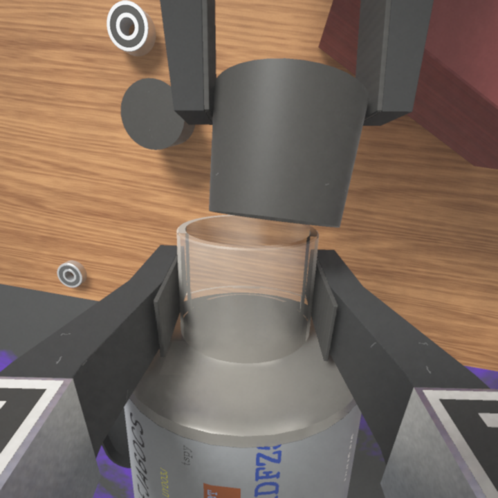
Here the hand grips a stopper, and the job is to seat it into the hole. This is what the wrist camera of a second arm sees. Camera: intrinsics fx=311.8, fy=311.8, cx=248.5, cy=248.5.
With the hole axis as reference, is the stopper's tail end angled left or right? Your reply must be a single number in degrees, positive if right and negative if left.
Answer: +5
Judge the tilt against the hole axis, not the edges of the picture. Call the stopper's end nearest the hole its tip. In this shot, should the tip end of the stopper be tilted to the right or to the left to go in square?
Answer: It should be tilted to the right.
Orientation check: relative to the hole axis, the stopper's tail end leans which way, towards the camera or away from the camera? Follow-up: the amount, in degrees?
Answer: Away, 13°
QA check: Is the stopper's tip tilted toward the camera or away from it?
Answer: The tip is tilted 13° toward the camera.
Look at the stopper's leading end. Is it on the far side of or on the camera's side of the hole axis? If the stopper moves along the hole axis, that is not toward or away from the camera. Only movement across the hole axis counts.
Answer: Camera's side
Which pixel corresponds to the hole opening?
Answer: (248, 228)
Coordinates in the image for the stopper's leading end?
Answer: (273, 219)
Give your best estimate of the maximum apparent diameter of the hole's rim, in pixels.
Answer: 125 px
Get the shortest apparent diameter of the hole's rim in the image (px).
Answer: 30 px
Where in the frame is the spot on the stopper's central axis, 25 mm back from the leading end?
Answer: (287, 115)
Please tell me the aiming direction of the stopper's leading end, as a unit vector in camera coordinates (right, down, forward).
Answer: [-0.13, 0.99, 0.08]
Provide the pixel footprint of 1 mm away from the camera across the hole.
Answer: 0.9
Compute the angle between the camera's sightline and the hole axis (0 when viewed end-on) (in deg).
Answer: 76°
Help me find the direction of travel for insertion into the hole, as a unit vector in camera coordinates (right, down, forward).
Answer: [-0.03, 0.95, 0.30]
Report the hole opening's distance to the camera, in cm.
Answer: 8.7 cm
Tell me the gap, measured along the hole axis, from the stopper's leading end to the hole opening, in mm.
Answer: 4.6 mm
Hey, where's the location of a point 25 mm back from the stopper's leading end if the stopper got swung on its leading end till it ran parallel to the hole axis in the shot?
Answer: (279, 108)
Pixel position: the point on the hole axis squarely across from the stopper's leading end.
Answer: (248, 211)
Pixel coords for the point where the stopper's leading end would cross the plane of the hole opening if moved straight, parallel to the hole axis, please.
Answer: (272, 237)
